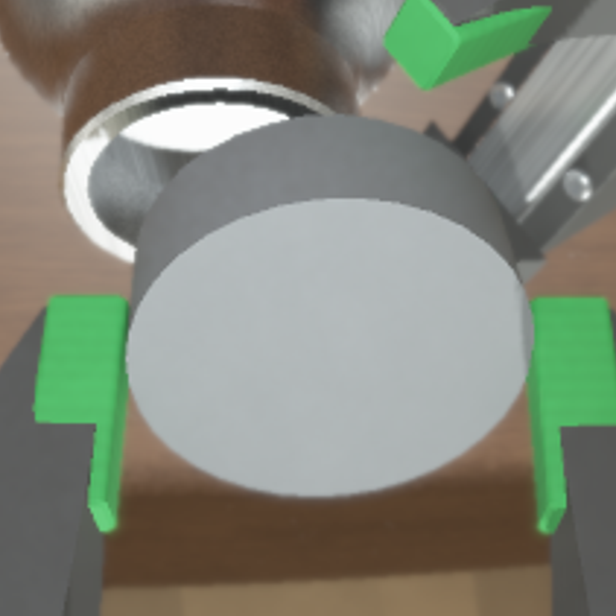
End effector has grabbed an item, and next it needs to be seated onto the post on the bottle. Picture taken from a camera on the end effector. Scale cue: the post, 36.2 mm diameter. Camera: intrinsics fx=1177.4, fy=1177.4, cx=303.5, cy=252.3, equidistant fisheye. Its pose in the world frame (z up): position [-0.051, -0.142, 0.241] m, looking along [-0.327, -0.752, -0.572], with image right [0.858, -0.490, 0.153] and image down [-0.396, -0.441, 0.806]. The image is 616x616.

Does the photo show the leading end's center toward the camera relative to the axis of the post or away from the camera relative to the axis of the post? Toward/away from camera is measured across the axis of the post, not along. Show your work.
Leading end at (321, 273), post at (214, 190)
Gap along the axis ≈ 11.8 mm
Pushed straight on, it lands at (312, 190)
Its miss has a component of 7.3 px away from the camera
Scale that way ≈ 5.29 px/mm
Offset = 7.3 / 5.29 = 1.4 mm
So: Away
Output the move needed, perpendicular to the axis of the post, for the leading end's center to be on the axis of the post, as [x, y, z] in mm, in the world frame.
[-9.4, 6.7, -0.9]
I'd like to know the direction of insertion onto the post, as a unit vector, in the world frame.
[0.07, -0.03, -1.00]
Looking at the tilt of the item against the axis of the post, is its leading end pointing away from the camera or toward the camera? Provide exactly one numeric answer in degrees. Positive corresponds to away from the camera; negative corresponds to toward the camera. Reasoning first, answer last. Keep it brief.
If it were straight, the item would be seen about 56° from end-on
It's seen about 40° from end-on
Its tail end leans 56 - 40 = 16° toward the camera, so its leading end points away from the camera
So: 16
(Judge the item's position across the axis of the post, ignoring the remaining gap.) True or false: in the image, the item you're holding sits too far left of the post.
False
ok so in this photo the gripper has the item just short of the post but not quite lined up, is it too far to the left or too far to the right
too far to the right
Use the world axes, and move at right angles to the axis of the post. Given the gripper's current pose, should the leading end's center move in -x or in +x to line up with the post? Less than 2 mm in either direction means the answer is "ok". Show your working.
Move right ≈ -11.5 mm, along [0.88, -0.48, 0.07]
Move away from the camera ≈ -1.4 mm, along [-0.48, -0.88, 0.00]
x: -11.5 × 0.88 + -1.4 × -0.48 = -9.4 mm
So: -x
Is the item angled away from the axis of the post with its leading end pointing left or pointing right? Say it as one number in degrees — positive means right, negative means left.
1
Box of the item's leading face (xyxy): [133, 113, 505, 404]
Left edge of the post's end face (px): (67, 202)
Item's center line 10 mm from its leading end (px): (328, 333)
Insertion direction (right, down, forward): [-0.08, -0.82, 0.57]
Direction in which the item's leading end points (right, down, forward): [-0.06, -0.62, 0.78]
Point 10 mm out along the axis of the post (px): (217, 261)
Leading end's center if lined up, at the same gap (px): (217, 274)
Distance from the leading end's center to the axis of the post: 11.6 mm
